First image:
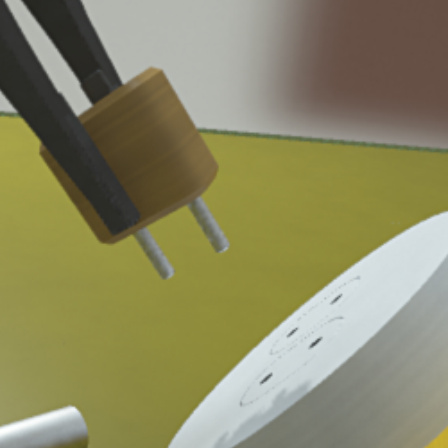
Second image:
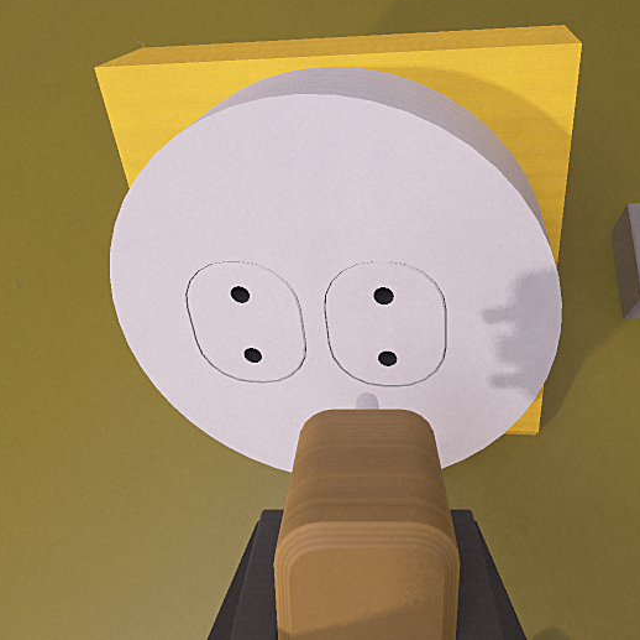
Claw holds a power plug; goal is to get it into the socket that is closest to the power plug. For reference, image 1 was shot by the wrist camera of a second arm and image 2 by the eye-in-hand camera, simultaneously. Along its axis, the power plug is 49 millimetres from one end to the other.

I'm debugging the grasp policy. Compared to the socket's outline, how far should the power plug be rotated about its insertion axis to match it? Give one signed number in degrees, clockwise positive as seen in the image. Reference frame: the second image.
-3.0°

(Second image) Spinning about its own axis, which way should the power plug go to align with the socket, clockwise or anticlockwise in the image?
It should go anticlockwise.

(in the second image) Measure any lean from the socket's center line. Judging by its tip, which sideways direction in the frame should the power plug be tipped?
Right

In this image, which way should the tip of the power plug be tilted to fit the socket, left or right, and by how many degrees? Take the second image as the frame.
Right, 5.3 degrees

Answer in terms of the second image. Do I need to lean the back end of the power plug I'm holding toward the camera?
No.

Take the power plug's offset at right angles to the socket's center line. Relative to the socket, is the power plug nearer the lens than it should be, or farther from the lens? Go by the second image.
Farther

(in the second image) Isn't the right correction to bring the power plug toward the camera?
Yes
